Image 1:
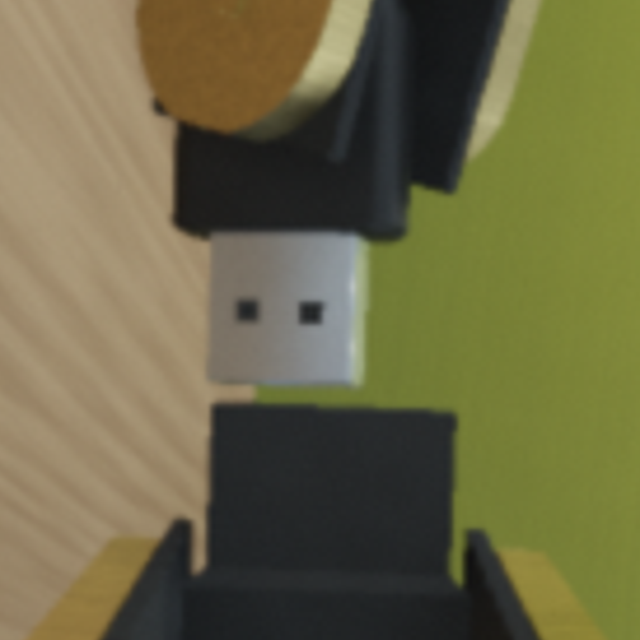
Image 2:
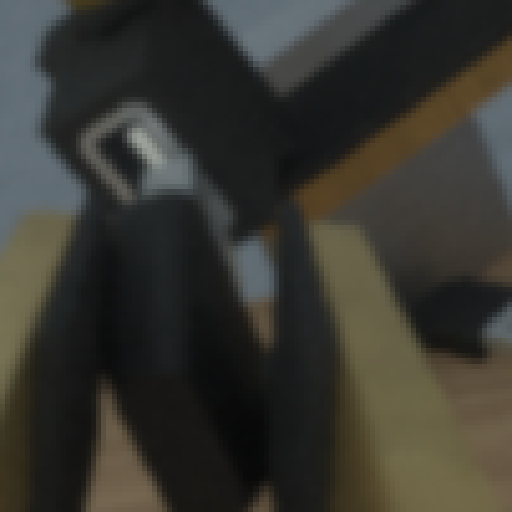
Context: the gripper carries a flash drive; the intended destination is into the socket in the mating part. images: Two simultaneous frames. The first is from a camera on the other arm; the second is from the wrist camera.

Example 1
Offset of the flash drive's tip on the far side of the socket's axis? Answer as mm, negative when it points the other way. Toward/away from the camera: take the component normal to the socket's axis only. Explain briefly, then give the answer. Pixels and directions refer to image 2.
Image 2: tip at (193, 218), socket at (157, 181)
Image 1: tip at (284, 385), socket at (334, 409)
Let g be the gap along the axis, d the offset away from image 2's camera, and s the offset to the right in image 2
s ≈ 3.5 mm
In image 2 it looks 2.7 mm out along the axis: 0.47 g + 0.88 d - 0.02 s = 2.7
In image 1 it looks 1.8 mm out along the axis: 1.0 g - 0.04 d + 0.04 s = 1.8
Solving: g = 1.7 mm, d = 2.2 mm
So: 2.2
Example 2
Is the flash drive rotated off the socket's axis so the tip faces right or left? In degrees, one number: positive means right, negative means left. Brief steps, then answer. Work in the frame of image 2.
Tip at (193, 218)
30 mm back along its center line: (184, 421)
If it were straight, that would be at (174, 427)
The difference has a component of 9.4 px right
At about 14.13 px/mm, that's 9.4 / 14.13 = 0.7 mm
Its rear end leans asin(0.7 / 30) = 1° that way, so its tip points left
So: -1
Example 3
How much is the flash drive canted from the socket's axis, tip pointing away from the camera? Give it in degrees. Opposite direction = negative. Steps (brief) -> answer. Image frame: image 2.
If it were straight, the flash drive would be seen about 29° from end-on
It's seen about 28° from end-on
Its rear end leans 29 - 28 = 1° toward the camera, so its tip points away from the camera
So: 1
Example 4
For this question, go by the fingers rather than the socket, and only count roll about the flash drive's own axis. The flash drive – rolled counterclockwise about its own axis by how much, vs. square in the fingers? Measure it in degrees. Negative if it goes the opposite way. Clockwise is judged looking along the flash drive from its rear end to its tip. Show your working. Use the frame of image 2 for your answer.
Across its tip, its midline runs from (170, 226) to (217, 209)
Square in the fingers, that would run from (168, 217) to (219, 219)
So it's rolled about 25° counterclockwise
So: 25
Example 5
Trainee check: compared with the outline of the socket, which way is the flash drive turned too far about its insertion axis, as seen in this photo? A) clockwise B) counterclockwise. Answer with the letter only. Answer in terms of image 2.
A
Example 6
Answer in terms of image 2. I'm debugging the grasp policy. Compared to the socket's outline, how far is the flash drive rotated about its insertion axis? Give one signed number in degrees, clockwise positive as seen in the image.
14°
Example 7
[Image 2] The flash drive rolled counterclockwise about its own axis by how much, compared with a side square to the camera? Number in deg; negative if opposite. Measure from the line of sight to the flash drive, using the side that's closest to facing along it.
25
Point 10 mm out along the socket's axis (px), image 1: (338, 286)
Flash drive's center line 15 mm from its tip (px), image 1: (291, 198)
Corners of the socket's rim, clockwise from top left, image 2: (90, 143), (136, 112), (223, 218), (177, 246)
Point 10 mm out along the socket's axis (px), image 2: (149, 238)
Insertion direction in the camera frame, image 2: [0.02, -0.48, 0.88]
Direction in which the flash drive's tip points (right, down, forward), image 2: [-0.01, -0.46, 0.89]
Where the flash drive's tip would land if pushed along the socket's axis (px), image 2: (194, 208)
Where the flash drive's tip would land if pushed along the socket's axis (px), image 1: (283, 406)
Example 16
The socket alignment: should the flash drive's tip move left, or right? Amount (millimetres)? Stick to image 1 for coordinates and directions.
Right, 4.1 mm
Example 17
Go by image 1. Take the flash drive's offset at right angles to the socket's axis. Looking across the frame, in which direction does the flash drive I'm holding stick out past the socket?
To the left.
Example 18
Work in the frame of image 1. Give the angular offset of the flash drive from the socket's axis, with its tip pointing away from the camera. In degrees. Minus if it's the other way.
2
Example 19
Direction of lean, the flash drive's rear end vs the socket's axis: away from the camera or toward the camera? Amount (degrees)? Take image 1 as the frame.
Toward, 2 degrees
